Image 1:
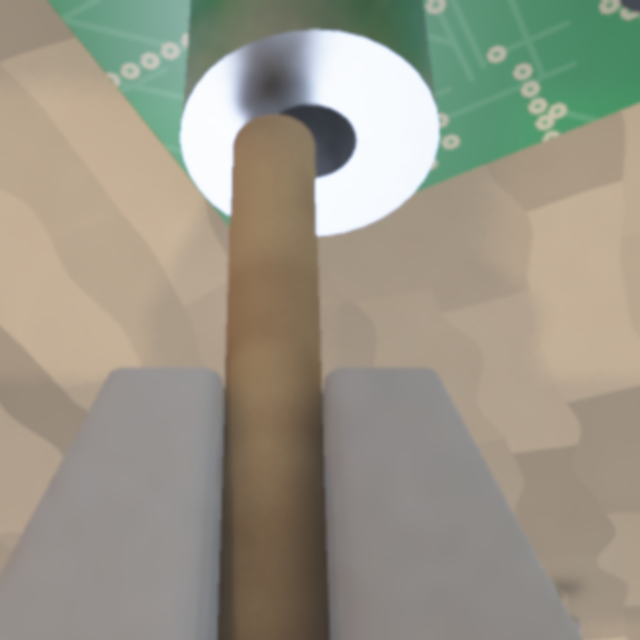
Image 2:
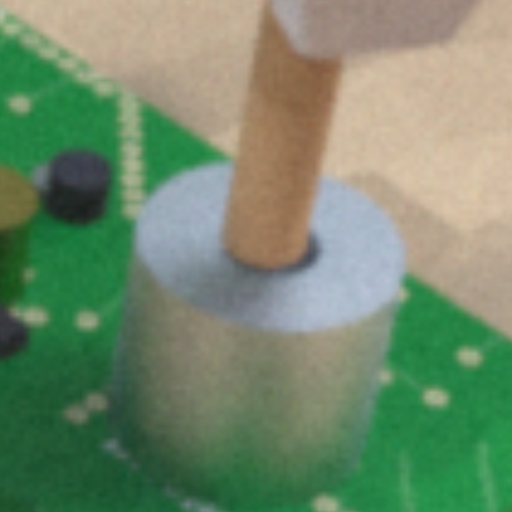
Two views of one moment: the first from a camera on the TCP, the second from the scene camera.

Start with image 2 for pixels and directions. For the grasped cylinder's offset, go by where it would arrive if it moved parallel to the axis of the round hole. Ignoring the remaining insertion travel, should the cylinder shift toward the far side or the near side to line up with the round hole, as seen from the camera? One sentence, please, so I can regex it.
It should shift toward the far side.
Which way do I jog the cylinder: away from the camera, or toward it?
away
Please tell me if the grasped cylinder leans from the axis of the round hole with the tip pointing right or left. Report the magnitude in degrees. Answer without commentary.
0 deg
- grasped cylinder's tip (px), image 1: (273, 148)
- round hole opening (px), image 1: (309, 142)
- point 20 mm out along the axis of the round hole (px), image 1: (316, 389)
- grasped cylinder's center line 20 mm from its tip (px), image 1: (273, 407)
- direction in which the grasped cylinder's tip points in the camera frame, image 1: [0.00, -0.83, 0.56]
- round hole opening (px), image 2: (270, 244)
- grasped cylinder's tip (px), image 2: (263, 240)
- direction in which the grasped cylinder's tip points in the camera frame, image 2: [0.00, 0.75, 0.66]
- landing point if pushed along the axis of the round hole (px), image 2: (257, 270)
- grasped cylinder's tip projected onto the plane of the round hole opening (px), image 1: (273, 122)
